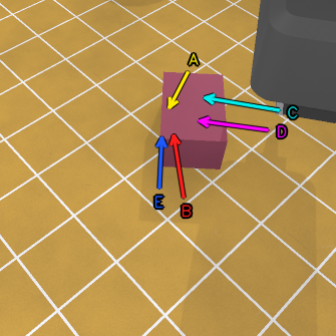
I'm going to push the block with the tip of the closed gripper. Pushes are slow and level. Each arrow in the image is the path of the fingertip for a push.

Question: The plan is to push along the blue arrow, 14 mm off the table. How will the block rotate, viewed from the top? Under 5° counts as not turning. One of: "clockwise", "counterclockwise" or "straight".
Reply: clockwise
